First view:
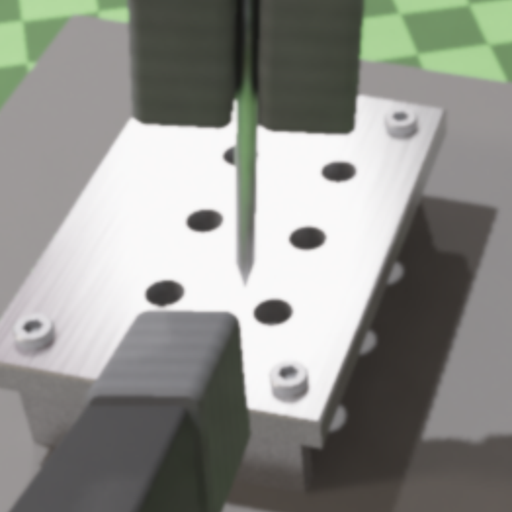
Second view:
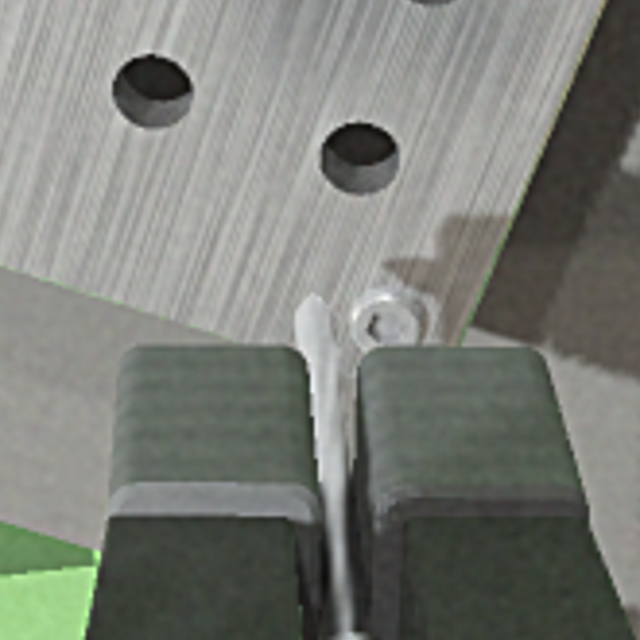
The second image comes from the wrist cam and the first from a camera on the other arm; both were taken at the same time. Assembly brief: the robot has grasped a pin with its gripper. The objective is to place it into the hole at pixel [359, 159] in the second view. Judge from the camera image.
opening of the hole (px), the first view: [273, 312]
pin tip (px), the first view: [244, 287]
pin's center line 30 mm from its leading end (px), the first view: [247, 63]
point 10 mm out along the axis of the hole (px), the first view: [266, 253]
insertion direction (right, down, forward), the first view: [-0.05, 0.71, 0.70]
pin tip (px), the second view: [312, 295]
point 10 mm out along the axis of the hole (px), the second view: [352, 226]
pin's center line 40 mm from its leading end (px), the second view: [342, 605]
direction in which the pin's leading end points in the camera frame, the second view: [0.00, -0.41, 0.91]
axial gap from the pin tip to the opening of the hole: 9.5 mm
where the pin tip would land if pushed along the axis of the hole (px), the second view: [321, 229]
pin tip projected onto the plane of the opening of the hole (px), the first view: [252, 343]

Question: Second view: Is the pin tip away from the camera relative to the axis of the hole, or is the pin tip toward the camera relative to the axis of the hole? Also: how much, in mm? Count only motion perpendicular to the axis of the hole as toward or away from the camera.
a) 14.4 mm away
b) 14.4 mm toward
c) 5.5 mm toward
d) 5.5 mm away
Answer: d

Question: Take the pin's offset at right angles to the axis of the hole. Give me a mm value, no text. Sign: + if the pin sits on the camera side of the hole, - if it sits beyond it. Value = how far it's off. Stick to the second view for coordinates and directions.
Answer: -5.5

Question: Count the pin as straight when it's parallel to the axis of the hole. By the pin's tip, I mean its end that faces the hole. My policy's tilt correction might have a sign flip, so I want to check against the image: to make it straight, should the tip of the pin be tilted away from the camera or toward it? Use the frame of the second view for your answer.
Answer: The tip should be tilted toward the camera.

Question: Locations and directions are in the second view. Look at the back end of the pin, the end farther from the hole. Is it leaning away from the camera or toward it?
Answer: Toward it

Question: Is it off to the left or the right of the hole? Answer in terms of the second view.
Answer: left

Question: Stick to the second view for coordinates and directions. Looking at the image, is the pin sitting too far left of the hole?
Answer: Yes

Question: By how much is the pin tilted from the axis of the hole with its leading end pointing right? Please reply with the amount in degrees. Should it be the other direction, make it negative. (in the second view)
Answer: -5
